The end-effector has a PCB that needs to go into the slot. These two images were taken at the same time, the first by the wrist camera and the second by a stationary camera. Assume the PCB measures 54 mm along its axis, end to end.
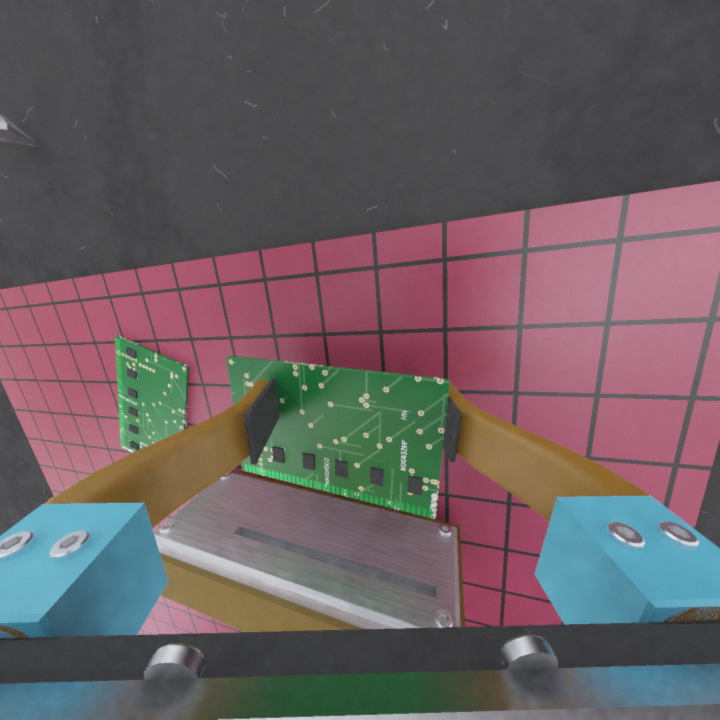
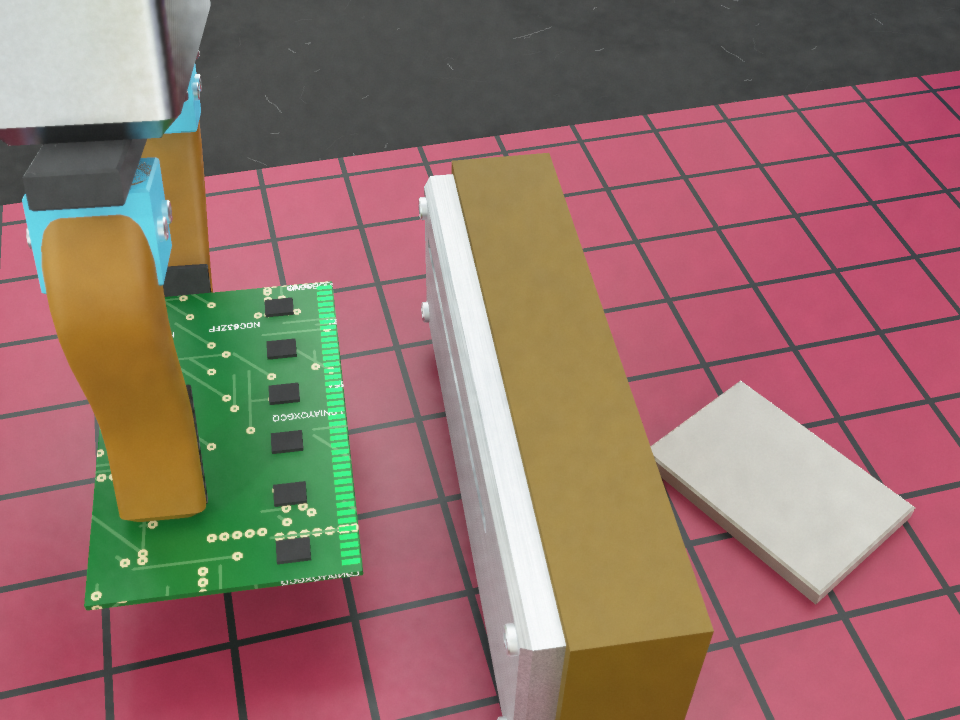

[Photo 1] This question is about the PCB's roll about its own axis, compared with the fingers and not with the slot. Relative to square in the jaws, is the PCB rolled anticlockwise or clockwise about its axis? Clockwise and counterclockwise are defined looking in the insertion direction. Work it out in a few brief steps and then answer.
Across its leading end, its midline runs from (247, 470) to (429, 516)
Square in the fingers, that would run from (229, 492) to (426, 489)
So it's rolled about 19° clockwise
=> Clockwise
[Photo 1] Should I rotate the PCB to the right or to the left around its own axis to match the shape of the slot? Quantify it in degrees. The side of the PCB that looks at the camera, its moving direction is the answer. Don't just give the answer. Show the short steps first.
Across its leading end, its midline runs from (247, 470) to (429, 516)
Matched to the slot, that would run from (246, 471) to (429, 515)
So it's rolled about 1° to the left
=> 1° right
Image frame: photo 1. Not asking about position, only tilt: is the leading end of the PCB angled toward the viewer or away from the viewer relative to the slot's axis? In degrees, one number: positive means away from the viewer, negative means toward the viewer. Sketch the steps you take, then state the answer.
Leading end at (329, 491)
50 mm back along its center line: (324, 376)
If it were straight, that would be at (324, 376)
The difference has a component of 0.0 px away from the viewer
At about 0.97 px/mm, that's 0.0 / 0.97 = 0.0 mm
Its rear end leans asin(0.0 / 50) = 0° that way
=> 0
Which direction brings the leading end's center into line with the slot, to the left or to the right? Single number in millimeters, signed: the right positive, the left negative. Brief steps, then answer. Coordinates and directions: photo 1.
Leading end at (329, 491), slot at (325, 557)
Gap along the axis ≈ 24.5 mm
Pushed straight in, it lands at (330, 537)
Its miss has a component of 5.9 px to the right
Scale that way ≈ 2.42 px/mm
Offset = 5.9 / 2.42 = 2.4 mm
=> -2.4
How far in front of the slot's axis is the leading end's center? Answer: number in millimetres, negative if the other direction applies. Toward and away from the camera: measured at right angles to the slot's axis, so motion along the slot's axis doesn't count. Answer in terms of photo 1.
-8.8
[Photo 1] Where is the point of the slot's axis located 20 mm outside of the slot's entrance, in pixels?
(323, 518)
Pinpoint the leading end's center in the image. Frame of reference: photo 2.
(346, 411)
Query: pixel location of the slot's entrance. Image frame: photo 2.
(453, 368)
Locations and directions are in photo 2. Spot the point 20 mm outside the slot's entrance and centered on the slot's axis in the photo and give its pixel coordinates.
(363, 377)
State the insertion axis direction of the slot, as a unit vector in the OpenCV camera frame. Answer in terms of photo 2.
[0.99, -0.10, 0.12]
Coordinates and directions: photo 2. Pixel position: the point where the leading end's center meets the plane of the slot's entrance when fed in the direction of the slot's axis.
(454, 400)
